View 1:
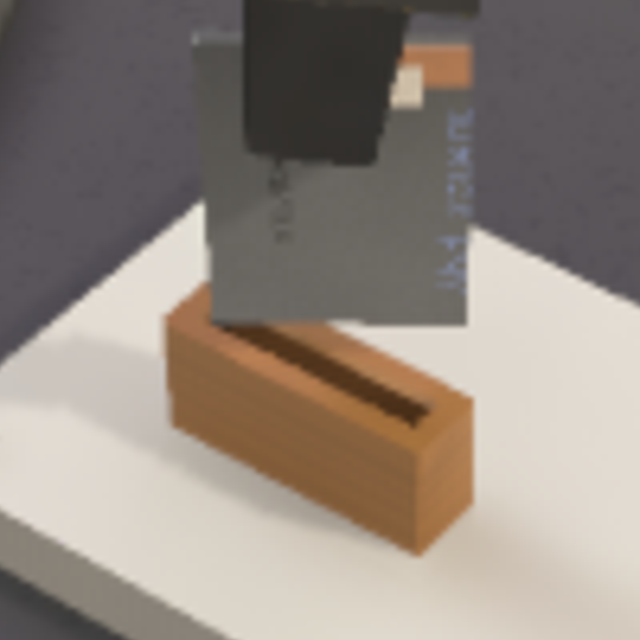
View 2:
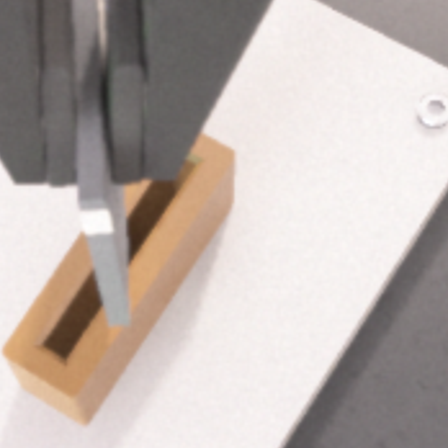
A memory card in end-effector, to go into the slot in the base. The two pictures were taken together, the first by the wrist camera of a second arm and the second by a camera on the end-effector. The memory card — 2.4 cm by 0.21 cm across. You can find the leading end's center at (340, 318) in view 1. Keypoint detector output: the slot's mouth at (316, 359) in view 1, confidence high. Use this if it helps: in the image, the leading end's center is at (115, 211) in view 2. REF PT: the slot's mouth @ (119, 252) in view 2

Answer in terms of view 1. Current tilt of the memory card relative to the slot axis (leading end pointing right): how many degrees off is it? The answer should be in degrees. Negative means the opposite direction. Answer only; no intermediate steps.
0
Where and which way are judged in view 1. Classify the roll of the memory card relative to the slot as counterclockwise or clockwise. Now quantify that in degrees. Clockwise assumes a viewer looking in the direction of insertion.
counterclockwise, 35 degrees
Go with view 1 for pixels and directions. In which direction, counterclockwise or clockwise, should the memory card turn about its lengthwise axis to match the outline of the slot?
clockwise
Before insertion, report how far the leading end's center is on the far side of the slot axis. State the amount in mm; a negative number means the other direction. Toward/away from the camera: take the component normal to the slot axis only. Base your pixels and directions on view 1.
0
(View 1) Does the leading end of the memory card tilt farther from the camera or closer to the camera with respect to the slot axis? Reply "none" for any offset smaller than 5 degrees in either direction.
none
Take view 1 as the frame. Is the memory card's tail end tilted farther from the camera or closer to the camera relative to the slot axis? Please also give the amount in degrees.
0 degrees
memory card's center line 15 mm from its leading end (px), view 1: (336, 193)
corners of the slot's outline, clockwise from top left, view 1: (204, 315), (224, 298), (431, 404), (412, 422)
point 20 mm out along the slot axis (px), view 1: (310, 195)
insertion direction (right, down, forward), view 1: [-0.04, 0.66, 0.75]
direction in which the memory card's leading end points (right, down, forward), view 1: [-0.04, 0.66, 0.75]
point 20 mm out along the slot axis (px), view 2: (104, 175)
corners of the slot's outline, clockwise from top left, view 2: (171, 148), (196, 162), (65, 358), (40, 343)
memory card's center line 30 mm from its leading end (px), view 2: (88, 67)
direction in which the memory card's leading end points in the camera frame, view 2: [0.13, 0.22, 0.97]
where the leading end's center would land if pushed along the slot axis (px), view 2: (118, 230)
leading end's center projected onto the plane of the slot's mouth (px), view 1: (341, 360)
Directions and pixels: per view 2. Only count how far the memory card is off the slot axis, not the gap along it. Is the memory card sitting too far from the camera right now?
Yes
